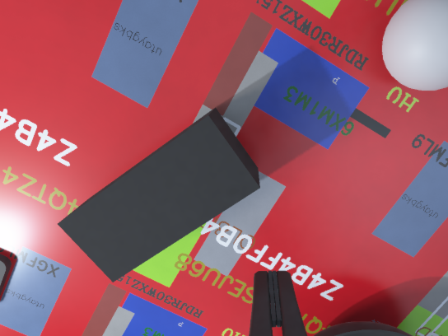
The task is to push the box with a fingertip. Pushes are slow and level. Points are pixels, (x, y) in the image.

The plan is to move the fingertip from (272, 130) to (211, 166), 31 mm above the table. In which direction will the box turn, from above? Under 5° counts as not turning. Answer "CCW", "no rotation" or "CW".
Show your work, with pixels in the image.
In the image, it goes mostly left.
The center of mass is at (164, 193).
The push's line passes through the center of mass.
Pushing left, through the center of mass, slides it with almost no turn.
Answer: no rotation
